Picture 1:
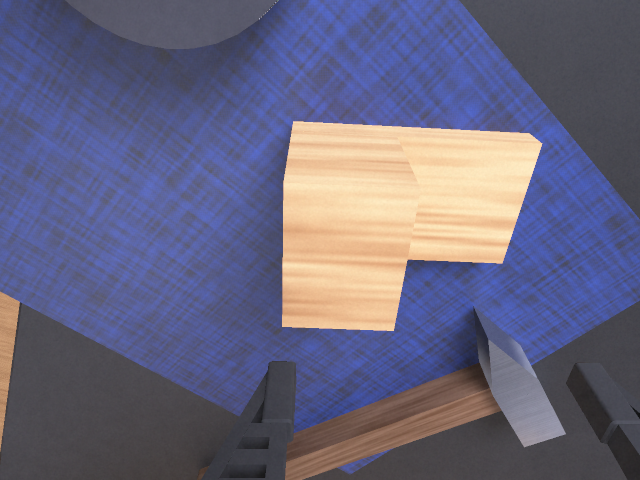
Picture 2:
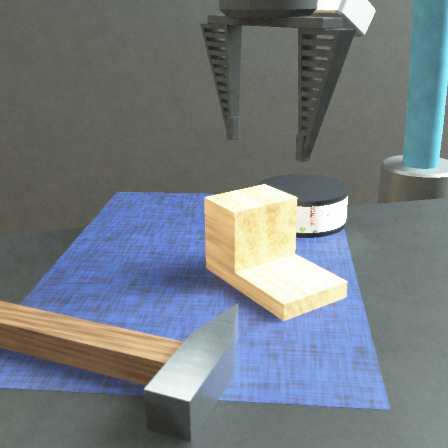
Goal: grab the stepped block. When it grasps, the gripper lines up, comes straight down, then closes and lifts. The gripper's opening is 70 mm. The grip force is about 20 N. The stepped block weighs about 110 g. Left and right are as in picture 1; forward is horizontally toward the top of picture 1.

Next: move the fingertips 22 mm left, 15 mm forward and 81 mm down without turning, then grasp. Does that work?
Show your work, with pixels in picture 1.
Open fingertips: [248, 184] and [425, 185]
Their height above the table: 22 mm
Way in: clear.
The fingers overlap it by 38 mm from their tips.
Width at the pads: 40 mm
Once gripped, the pads press on it head-on.
Weight: about 110 g
Center of mass: [368, 214], 16 mm horizontally from the middle of where it's gripped
The pads can hold that.
Answer: Yes

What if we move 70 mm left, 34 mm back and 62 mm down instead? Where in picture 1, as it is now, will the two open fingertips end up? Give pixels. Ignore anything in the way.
[137, 312] and [306, 312]

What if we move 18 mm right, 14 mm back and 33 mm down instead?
[355, 323] and [562, 325]

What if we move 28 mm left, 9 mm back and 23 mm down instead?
[210, 333] and [434, 334]

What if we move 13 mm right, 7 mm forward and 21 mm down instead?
[344, 297] and [586, 299]
